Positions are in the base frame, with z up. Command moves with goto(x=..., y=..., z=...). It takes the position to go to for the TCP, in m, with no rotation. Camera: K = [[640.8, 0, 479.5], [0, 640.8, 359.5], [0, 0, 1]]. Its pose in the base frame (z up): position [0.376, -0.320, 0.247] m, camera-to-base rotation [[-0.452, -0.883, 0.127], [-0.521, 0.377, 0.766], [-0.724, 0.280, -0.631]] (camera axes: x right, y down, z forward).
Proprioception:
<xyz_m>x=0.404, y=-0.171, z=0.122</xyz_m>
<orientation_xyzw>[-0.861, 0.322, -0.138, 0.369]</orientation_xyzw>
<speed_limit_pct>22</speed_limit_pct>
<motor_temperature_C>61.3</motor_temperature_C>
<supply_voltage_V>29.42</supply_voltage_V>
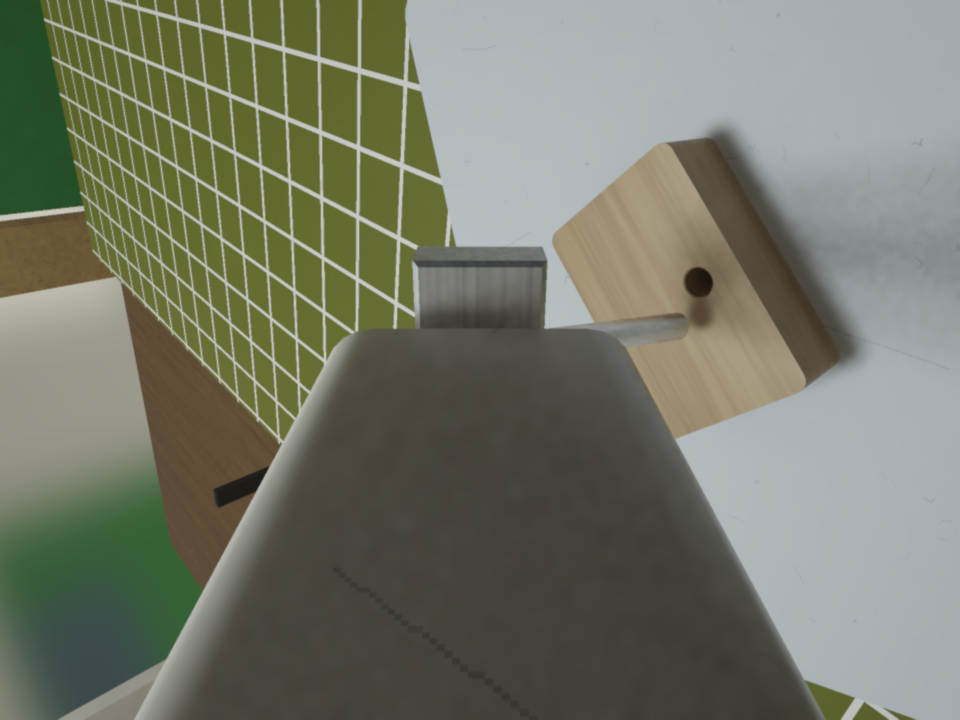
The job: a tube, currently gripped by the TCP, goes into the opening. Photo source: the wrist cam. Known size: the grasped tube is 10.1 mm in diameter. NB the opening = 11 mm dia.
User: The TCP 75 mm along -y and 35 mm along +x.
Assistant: goto(x=0.439, y=-0.246, z=0.122)
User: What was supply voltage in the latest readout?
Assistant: 29.42 V
